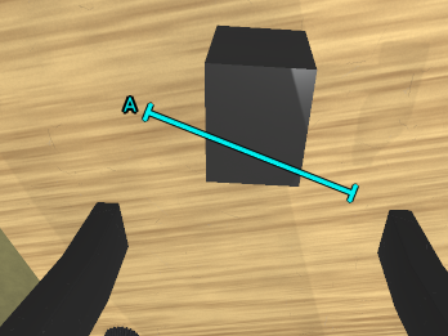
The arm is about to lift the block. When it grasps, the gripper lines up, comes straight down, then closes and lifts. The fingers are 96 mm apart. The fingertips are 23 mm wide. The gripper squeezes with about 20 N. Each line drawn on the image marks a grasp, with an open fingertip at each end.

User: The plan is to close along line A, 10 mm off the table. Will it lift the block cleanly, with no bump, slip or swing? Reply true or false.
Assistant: false
